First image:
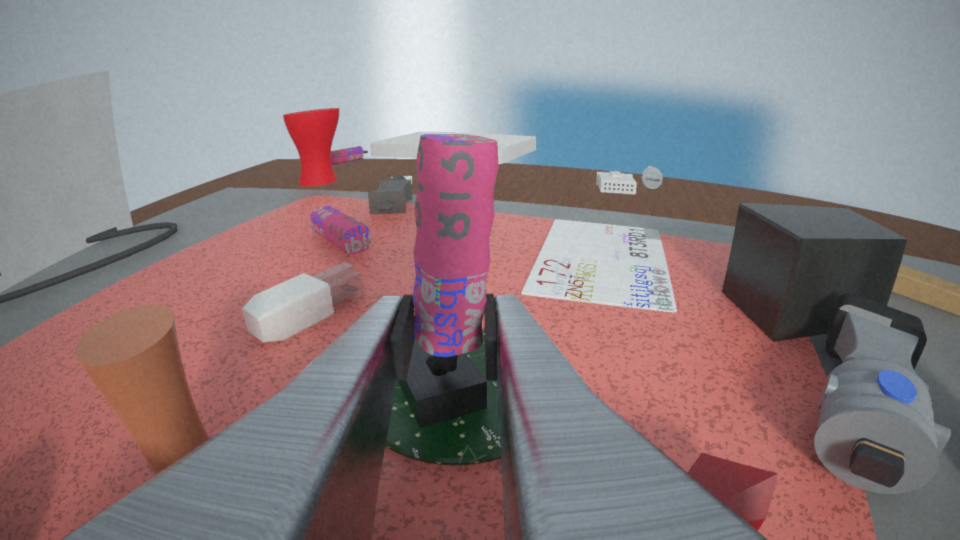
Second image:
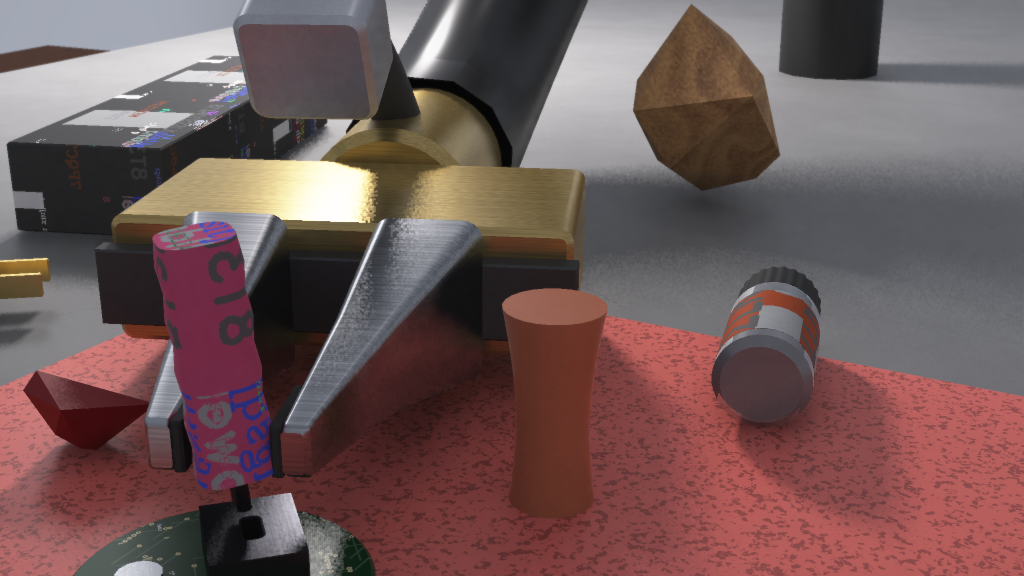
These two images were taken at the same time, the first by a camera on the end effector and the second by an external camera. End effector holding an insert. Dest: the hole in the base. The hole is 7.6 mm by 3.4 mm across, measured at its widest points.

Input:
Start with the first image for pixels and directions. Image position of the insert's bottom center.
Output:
[446, 363]
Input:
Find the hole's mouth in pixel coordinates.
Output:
[436, 365]
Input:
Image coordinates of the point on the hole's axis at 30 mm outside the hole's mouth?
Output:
[428, 242]
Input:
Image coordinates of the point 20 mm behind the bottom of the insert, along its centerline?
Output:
[450, 281]
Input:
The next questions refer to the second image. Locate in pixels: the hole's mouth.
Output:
[252, 527]
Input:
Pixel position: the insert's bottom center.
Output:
[241, 503]
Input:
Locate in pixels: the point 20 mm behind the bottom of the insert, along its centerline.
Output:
[223, 397]
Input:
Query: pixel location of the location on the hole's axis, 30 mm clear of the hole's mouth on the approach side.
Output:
[240, 364]
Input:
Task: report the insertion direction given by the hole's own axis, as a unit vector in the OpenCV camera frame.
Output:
[-0.01, 0.94, 0.33]
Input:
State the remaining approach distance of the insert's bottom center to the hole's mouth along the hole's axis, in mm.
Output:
2.7 mm
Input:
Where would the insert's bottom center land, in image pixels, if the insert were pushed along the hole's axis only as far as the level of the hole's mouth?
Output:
[242, 517]
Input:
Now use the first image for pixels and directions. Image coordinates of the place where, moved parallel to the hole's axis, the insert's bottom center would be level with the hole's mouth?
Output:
[446, 373]
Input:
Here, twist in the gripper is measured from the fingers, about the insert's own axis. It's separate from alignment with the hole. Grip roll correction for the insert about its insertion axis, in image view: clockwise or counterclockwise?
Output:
clockwise
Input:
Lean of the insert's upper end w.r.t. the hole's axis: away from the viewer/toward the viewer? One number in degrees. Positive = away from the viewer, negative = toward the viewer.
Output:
1
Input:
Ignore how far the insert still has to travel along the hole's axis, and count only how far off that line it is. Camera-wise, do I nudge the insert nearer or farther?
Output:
farther
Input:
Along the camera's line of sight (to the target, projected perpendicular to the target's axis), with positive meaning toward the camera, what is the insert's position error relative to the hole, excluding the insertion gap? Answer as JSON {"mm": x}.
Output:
{"mm": 3.3}
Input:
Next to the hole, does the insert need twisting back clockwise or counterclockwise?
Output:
clockwise
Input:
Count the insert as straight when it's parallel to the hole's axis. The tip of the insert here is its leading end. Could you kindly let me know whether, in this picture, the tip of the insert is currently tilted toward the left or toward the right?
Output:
The tip is tilted toward the left.
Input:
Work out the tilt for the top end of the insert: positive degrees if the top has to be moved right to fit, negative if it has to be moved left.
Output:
-5°
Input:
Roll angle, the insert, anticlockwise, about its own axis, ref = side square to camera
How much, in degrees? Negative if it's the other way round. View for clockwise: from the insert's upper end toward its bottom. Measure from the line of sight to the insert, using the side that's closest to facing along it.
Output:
28
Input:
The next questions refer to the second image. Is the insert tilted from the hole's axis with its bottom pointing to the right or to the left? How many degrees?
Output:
5° right
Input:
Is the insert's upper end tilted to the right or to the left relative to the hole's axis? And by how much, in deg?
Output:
5° left
